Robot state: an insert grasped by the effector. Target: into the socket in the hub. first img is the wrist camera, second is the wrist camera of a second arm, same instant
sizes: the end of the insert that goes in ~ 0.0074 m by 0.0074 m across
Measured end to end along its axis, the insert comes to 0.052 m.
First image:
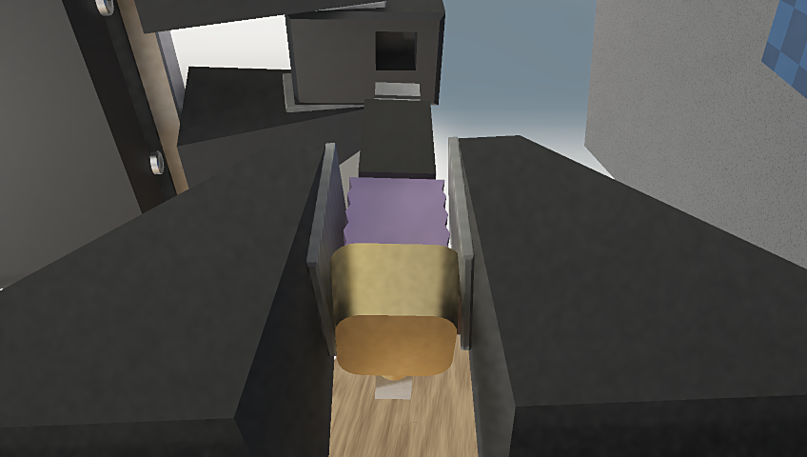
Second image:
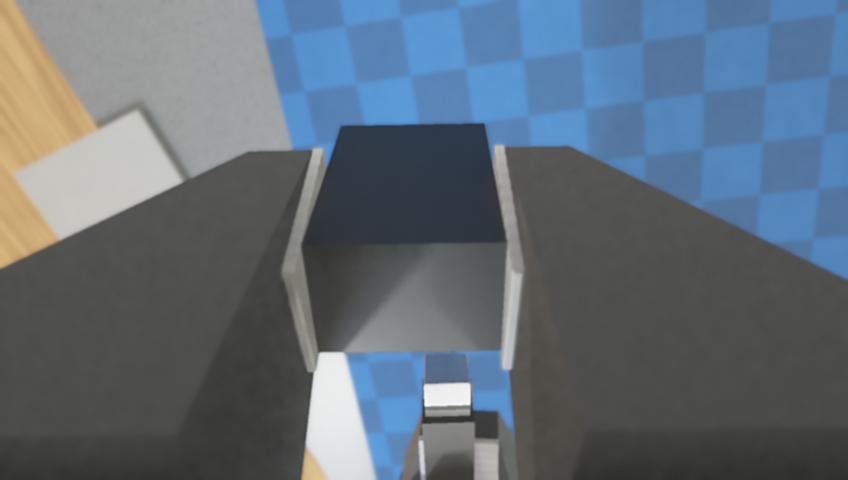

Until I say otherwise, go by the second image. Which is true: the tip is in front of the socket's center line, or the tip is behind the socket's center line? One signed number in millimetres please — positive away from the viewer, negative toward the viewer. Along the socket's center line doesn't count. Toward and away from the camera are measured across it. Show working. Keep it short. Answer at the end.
The second image: tip at (446, 368), socket at (433, 251)
The first image: tip at (396, 101), socket at (396, 51)
Let g be the gap along the axis, d the offset away from the second image's camera, and s the offset to the right in the second image
s ≈ 1.8 mm
In the second image it looks 19.4 mm out along the axis: 0.83 g - 0.56 d + 0.01 s = 19.4
In the first image it looks -0.5 mm across the axis (right is positive): 1.0 d + 0.09 s = -0.5
Solving: g = 22.9 mm, d = -0.7 mm
=> -0.7
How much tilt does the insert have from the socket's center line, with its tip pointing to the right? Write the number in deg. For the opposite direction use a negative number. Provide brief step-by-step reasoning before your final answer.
Tip at (446, 368)
20 mm back along its center line: (448, 450)
If it were straight, that would be at (446, 446)
The difference has a component of 1.7 px to the right
At about 5.44 px/mm, that's 1.7 / 5.44 = 0.3 mm
Its back end leans asin(0.3 / 20) = 1° that way, so its tip points to the left
=> -1
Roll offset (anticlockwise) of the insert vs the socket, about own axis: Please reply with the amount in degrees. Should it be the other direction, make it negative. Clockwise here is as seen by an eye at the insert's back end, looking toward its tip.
-1
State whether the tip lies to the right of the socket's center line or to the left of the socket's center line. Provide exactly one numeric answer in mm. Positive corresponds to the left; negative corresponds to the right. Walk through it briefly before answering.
Tip at (446, 368), socket at (433, 251)
Gap along the axis ≈ 23.0 mm
Pushed straight in, it lands at (445, 254)
Its miss has a component of 12.1 px to the right
Scale that way ≈ 6.83 px/mm
Offset = 12.1 / 6.83 = 1.8 mm
=> -1.8
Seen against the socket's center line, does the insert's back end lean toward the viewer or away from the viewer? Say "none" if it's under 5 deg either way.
none
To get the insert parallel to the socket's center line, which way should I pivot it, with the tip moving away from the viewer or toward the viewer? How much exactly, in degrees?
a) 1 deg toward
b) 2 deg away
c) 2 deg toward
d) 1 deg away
c
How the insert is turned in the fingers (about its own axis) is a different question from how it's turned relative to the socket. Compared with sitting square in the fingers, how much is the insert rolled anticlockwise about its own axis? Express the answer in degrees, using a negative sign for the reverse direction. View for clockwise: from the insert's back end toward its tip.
-5
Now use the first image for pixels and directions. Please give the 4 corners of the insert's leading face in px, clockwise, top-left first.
(375, 81), (419, 82), (417, 120), (375, 119)
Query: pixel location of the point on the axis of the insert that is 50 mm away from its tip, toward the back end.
(395, 330)
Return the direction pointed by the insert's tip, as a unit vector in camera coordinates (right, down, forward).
[-0.02, -0.66, 0.75]
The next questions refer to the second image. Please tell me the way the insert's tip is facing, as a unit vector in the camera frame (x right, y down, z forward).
[-0.03, -0.86, -0.51]
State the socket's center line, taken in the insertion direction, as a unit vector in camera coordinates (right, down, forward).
[-0.02, -0.84, -0.54]
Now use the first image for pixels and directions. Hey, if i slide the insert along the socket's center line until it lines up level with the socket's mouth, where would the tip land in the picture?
(392, 43)
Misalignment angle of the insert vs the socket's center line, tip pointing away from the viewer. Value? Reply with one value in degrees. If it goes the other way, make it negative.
1
